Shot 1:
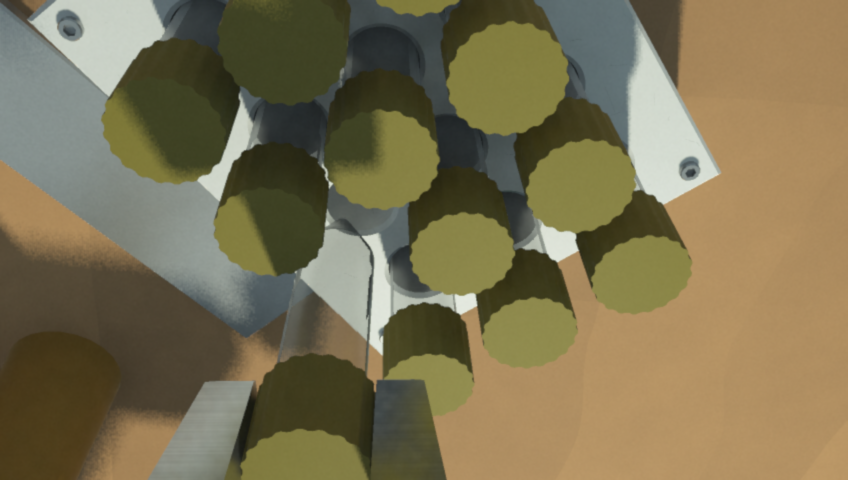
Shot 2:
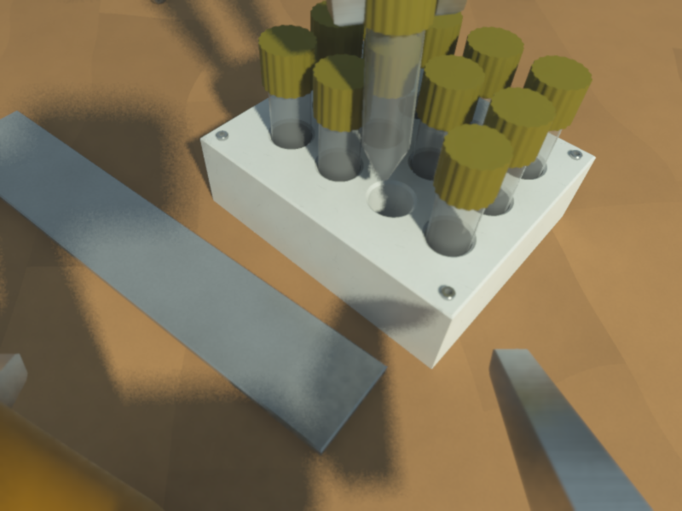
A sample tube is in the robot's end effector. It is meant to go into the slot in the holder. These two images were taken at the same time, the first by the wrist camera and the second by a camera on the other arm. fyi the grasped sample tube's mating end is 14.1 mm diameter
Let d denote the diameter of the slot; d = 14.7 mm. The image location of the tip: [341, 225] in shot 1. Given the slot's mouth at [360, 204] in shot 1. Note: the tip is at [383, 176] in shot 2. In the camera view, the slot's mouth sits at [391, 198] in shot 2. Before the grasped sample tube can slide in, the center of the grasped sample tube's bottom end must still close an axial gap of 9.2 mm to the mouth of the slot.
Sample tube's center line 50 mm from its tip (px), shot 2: [396, 14]
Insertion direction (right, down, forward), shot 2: [-0.04, 0.60, 0.80]
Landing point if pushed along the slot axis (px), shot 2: [380, 197]
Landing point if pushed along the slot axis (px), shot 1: [343, 200]
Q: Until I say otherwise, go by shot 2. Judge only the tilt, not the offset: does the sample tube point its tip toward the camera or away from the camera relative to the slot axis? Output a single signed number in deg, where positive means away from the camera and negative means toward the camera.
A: -3
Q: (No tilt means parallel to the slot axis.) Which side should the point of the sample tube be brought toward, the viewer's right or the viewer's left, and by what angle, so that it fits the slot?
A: The viewer's left, 3°
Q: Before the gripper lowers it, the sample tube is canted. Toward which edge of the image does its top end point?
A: Left
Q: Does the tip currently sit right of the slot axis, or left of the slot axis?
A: Left
